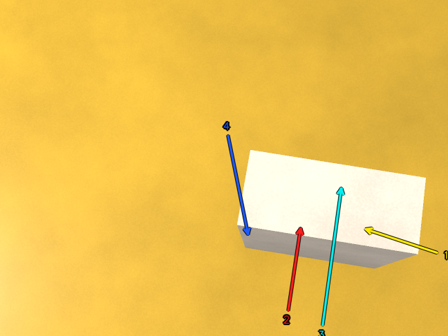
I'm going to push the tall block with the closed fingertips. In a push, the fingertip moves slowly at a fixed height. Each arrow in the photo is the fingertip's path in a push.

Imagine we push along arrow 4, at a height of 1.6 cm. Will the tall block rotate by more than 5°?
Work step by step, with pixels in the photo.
The push goes from [228, 135] to [247, 234].
In the photo, it goes mostly down.
The center of mass is at [321, 218]. Projected to the push's height, it's at [316, 225].
The push's line passes left of the center of mass.
Pushing down, left of the center of mass, turns it counterclockwise.
Answer: Yes.
